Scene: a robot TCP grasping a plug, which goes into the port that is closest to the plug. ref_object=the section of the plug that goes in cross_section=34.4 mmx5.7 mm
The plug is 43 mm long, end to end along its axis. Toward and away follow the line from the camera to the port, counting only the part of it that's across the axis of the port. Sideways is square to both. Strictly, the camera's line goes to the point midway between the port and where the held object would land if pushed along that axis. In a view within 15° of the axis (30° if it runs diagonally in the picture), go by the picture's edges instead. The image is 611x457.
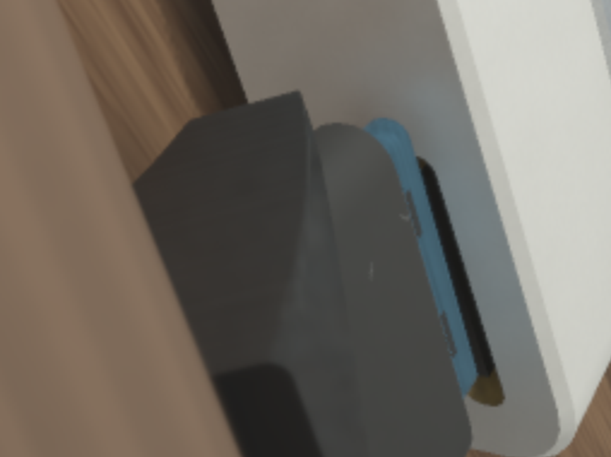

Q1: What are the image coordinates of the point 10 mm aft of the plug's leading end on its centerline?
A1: (379, 310)
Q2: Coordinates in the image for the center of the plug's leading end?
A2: (423, 254)
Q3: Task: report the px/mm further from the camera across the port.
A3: 5.7
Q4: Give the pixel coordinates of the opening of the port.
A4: (449, 284)
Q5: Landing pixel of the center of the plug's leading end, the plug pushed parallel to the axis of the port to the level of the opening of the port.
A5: (433, 241)
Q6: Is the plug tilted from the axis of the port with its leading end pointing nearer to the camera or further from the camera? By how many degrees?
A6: 3° further
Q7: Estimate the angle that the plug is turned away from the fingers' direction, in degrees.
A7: 31
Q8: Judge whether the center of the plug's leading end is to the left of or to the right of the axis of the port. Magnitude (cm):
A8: 0.43 cm left
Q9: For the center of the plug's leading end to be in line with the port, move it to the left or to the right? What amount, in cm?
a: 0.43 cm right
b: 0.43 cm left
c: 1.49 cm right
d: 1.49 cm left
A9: a
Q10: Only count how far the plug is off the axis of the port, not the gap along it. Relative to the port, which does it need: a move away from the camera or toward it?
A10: away
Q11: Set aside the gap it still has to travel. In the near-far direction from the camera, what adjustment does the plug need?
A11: Move it farther from the camera.
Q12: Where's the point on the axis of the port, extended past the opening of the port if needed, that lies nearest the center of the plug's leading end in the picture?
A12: (439, 298)
